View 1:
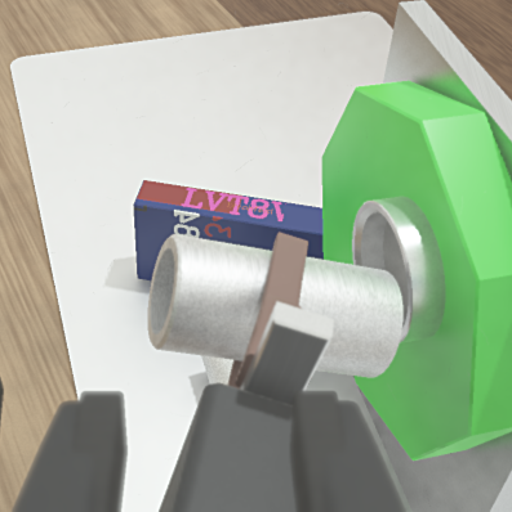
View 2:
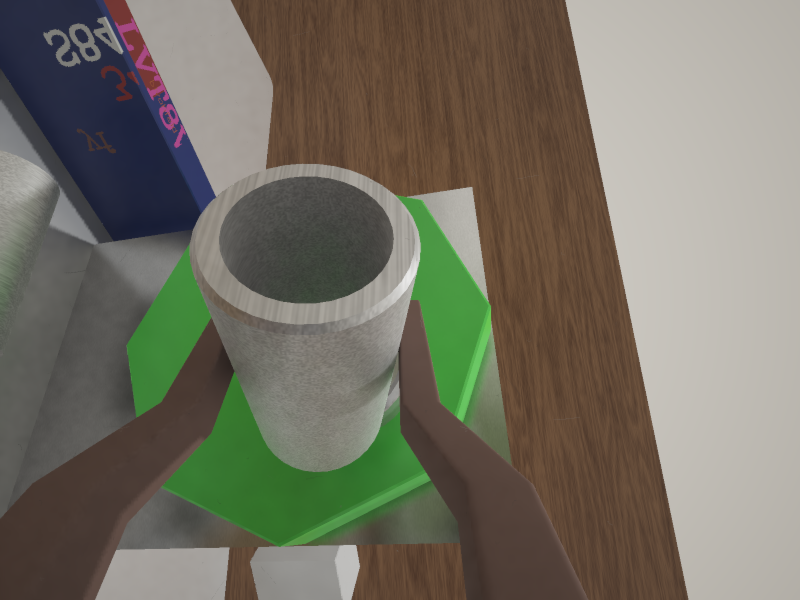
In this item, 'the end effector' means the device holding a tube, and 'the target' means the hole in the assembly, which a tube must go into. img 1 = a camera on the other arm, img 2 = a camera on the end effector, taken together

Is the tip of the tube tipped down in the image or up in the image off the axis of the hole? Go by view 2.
Down

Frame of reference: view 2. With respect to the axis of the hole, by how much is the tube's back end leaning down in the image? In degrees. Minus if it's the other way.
-8.4

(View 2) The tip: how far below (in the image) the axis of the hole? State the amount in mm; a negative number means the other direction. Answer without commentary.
18.8

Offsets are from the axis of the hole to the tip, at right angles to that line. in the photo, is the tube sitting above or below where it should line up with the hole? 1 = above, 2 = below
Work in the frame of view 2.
2

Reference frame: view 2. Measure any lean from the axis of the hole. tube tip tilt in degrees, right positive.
-16.7
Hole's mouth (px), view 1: [379, 272]
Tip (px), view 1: [374, 323]
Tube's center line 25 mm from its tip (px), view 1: [300, 311]
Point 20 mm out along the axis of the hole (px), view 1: [321, 281]
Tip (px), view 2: [321, 408]
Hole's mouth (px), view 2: [337, 353]
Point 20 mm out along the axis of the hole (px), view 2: [315, 328]
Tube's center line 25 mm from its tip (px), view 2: [318, 366]
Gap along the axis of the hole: 8.9 mm
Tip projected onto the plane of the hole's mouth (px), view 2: [331, 414]
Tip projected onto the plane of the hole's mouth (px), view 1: [401, 318]
